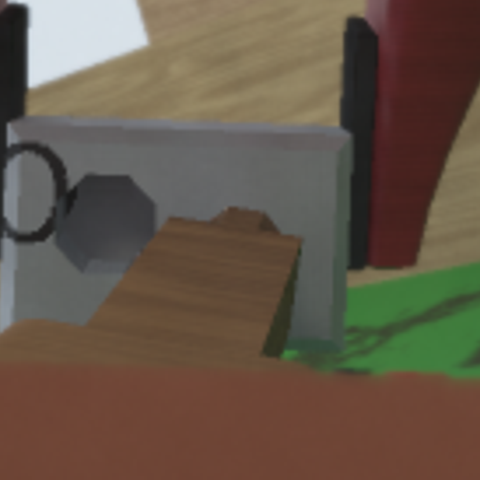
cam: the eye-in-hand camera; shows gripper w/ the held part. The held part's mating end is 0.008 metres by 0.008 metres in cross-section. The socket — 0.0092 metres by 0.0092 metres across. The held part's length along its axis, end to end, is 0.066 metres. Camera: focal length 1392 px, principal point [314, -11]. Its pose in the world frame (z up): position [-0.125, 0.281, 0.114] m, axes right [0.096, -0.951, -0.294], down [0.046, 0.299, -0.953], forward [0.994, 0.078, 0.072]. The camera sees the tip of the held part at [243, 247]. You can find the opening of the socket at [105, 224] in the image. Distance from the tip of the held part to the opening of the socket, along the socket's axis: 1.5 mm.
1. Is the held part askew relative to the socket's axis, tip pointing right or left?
right
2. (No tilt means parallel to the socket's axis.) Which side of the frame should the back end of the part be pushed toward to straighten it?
Right
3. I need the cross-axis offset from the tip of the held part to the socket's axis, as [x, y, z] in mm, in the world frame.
[-2.2, 11.4, 5.6]
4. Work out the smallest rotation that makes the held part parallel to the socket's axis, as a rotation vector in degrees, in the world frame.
[-1, 4, 11]
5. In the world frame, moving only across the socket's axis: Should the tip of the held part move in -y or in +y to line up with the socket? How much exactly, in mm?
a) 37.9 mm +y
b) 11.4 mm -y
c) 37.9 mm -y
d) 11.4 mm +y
d
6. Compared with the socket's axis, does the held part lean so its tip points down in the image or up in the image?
up
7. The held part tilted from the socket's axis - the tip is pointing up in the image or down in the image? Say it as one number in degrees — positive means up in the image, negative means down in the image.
7
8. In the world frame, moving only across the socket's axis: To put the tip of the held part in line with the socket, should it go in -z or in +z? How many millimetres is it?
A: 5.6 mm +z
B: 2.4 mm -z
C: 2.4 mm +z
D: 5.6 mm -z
A
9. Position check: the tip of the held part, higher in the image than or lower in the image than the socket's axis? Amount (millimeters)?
lower, 2.0 mm
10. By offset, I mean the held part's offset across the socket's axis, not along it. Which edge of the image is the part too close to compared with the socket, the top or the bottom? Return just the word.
bottom
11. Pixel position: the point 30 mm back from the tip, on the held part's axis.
[185, 360]
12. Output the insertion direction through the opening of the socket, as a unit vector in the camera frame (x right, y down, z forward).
[-0.08, 0.04, 1.00]
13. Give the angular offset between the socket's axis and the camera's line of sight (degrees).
8°
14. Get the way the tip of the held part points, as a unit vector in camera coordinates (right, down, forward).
[0.09, -0.08, 0.99]
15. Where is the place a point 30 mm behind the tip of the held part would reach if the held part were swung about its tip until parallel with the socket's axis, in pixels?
[254, 309]
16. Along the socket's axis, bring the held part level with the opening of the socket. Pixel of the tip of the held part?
[243, 245]
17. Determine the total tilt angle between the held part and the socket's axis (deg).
12°
